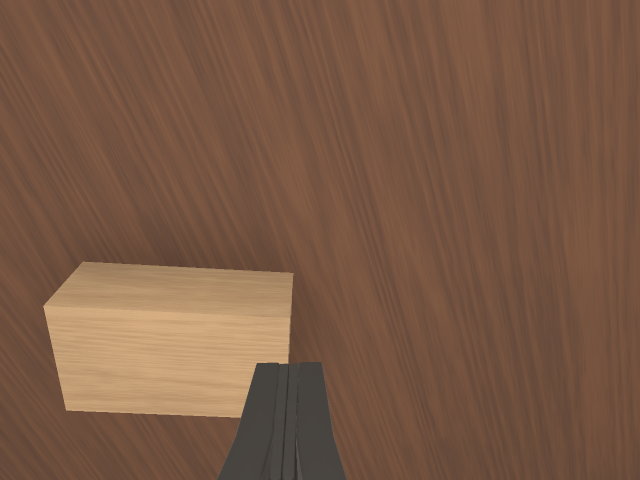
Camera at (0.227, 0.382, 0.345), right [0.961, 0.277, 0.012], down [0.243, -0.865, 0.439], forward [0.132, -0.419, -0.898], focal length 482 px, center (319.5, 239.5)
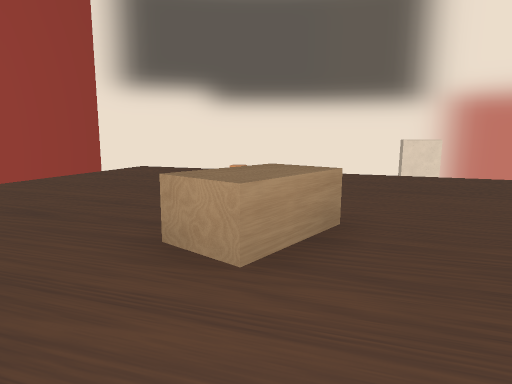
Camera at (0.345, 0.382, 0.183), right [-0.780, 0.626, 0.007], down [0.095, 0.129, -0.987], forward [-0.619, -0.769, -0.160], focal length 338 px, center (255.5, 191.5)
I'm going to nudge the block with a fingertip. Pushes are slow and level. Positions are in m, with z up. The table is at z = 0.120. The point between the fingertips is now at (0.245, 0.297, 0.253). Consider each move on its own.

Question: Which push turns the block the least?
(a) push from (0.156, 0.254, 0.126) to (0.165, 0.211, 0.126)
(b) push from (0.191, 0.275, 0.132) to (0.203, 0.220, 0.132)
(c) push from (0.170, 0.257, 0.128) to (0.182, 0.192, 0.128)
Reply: (b)

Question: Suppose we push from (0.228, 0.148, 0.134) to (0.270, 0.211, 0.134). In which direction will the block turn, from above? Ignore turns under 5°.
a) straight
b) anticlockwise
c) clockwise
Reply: b

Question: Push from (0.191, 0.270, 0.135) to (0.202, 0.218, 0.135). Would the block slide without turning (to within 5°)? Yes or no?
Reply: Yes

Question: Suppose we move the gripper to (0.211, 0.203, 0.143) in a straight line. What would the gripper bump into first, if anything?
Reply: The block

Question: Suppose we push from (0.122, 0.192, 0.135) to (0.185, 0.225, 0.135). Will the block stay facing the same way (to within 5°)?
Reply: No

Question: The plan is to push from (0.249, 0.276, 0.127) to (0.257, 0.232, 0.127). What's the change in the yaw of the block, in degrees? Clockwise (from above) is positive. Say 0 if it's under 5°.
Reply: 21

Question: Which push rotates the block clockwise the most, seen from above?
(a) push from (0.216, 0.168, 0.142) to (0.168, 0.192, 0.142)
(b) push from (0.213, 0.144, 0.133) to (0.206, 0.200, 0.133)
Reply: (a)

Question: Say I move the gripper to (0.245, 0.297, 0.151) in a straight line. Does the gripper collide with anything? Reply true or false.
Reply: false

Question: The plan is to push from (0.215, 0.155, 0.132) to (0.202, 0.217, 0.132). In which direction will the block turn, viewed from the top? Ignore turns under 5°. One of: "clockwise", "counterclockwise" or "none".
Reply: none

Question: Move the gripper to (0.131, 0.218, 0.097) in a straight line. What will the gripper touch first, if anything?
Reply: The block

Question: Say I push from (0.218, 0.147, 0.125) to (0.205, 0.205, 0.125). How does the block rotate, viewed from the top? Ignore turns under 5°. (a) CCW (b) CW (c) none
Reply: c

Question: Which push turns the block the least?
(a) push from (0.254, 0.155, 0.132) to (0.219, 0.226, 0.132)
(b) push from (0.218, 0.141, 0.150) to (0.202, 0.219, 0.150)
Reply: (b)

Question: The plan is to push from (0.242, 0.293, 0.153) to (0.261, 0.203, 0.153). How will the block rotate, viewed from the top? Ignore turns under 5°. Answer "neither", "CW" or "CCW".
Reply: CW

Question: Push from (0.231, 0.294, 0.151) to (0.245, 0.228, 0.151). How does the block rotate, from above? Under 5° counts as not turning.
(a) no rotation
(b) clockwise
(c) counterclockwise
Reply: b
